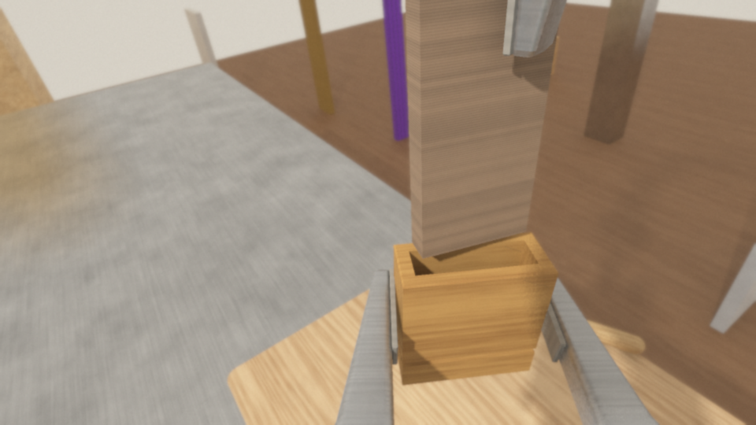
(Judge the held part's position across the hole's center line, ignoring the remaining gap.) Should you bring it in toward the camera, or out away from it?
In toward the camera
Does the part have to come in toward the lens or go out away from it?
in
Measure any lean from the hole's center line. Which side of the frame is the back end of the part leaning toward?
Left
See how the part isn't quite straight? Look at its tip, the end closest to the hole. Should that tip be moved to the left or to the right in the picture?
Left
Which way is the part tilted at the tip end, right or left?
Right
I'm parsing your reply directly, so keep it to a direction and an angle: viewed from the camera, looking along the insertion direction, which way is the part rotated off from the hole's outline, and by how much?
counterclockwise 11°
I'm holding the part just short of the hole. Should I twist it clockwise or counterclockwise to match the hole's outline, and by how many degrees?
Clockwise, 11 degrees.
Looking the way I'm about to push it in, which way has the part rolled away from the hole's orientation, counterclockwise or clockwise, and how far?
Counterclockwise, 11°.
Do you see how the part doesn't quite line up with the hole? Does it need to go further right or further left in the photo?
It needs to go further right.
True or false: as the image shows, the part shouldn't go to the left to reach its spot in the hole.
True
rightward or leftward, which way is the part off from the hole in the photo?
leftward
